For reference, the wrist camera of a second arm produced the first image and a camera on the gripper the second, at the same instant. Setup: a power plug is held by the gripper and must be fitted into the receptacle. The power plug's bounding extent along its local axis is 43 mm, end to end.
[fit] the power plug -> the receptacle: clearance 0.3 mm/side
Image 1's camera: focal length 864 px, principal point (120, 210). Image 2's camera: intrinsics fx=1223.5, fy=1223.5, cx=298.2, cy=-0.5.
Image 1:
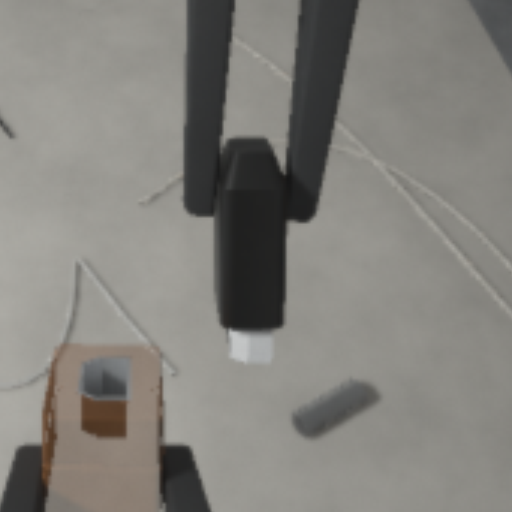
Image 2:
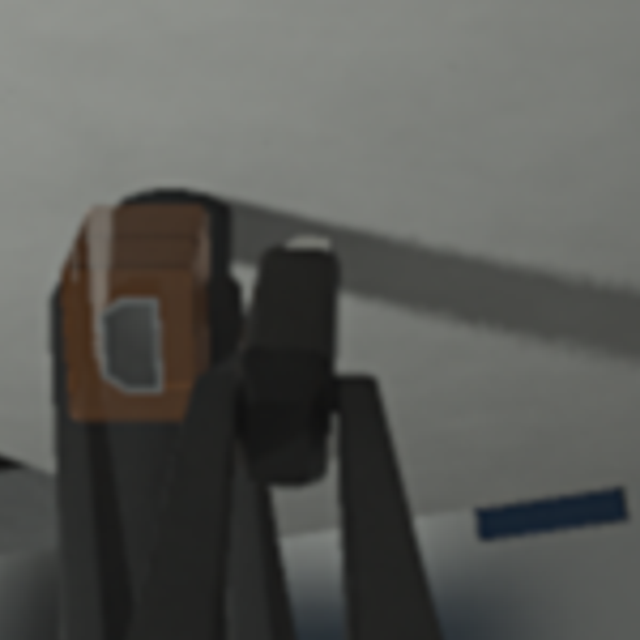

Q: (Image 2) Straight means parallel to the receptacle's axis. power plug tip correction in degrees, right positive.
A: -3

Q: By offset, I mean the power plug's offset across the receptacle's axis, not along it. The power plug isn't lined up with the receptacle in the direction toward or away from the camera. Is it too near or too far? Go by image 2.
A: Too near

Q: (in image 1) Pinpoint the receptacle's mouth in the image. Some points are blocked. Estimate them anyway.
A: (105, 377)

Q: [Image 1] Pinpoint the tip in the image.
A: (247, 346)

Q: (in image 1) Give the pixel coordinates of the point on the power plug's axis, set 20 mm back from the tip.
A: (248, 256)

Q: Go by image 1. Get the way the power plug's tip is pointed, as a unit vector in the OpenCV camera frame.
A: [0.04, 0.95, 0.30]

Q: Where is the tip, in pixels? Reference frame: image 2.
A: (302, 279)

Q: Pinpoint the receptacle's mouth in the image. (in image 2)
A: (130, 345)

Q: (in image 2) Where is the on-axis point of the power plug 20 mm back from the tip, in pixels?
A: (293, 347)

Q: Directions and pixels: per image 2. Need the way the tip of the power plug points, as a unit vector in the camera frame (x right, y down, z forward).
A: [0.08, -0.28, 0.96]

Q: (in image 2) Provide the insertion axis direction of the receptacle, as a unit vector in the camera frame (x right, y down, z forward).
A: [0.03, -0.28, 0.96]

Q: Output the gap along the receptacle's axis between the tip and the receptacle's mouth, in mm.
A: 0.7

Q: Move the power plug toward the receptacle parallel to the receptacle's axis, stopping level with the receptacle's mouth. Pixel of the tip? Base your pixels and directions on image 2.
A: (303, 277)

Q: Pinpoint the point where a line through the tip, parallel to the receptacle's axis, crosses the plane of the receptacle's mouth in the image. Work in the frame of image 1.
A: (247, 349)
